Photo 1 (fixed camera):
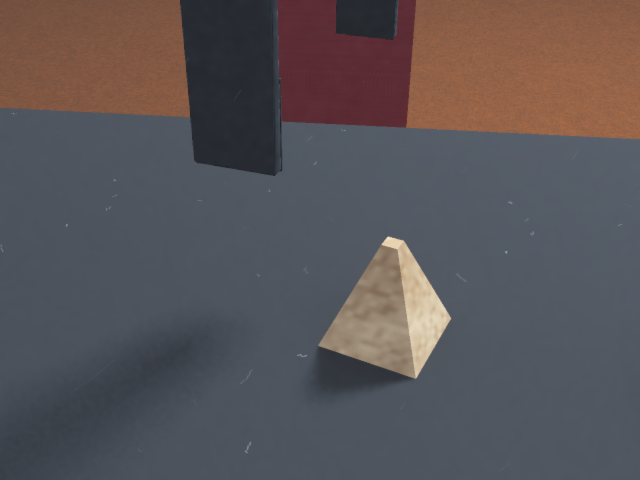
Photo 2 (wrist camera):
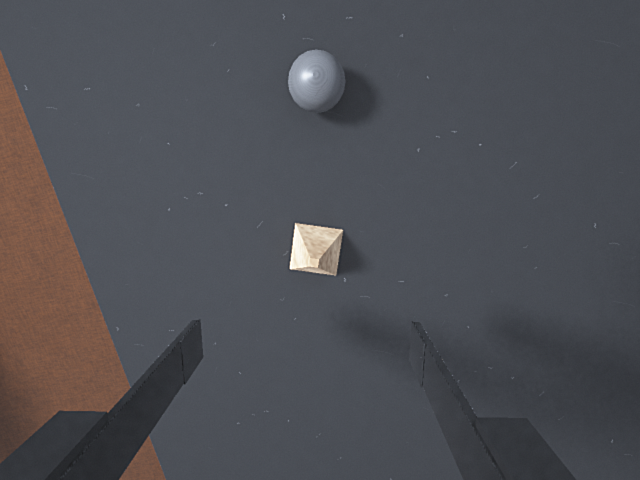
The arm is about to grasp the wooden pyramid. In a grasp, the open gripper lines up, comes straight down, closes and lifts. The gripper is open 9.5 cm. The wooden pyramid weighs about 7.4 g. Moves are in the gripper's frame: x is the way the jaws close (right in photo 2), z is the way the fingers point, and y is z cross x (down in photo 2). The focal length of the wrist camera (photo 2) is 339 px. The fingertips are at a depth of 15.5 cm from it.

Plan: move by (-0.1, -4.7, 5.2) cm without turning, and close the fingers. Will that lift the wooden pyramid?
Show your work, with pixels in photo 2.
Open fingertips: (227, 221) and (391, 221)
Their height above the table: 2.2 cm
Way in: clear.
Between the pads: nothing. They close 0.5 cm to the side of it.
Answer: No.

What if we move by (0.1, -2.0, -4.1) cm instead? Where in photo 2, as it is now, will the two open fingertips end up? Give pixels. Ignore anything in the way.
(157, 342) and (447, 345)

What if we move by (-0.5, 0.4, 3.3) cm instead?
(214, 316) and (386, 317)
